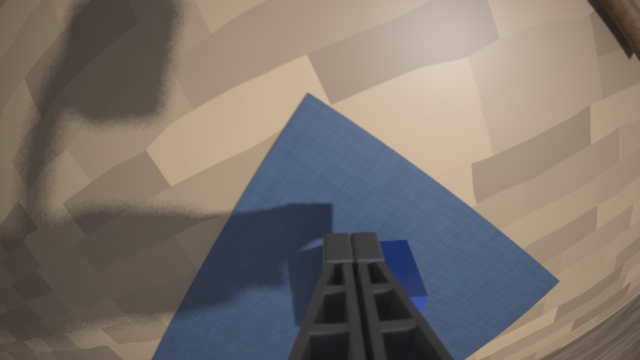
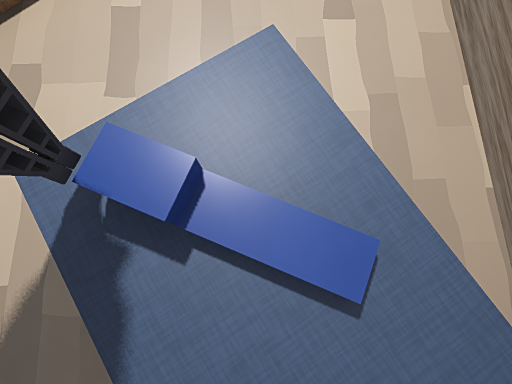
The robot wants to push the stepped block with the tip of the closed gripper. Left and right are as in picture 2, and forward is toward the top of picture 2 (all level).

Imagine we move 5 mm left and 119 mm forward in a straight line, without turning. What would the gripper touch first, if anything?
Nothing
